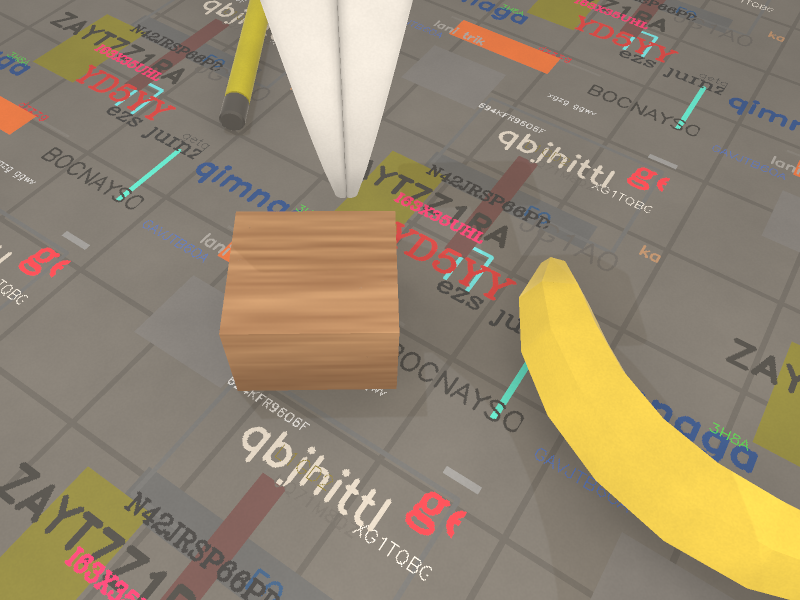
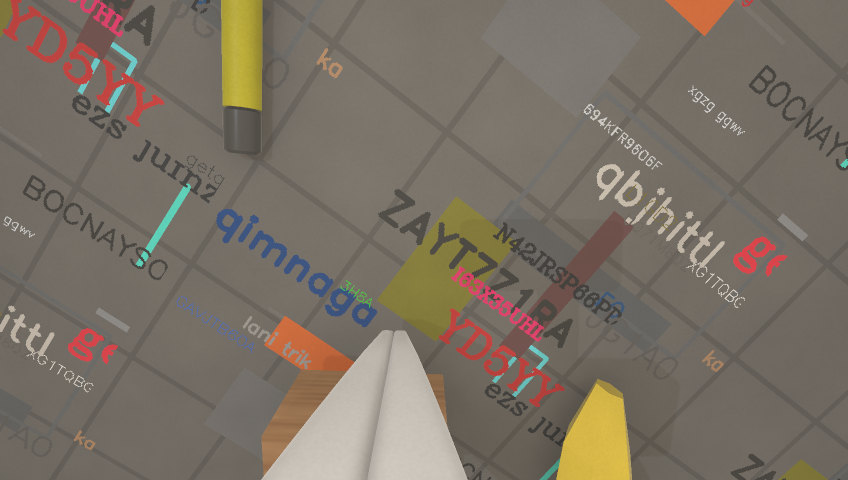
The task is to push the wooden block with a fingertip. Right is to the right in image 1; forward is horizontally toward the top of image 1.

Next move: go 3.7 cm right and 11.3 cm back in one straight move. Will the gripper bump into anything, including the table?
Yes
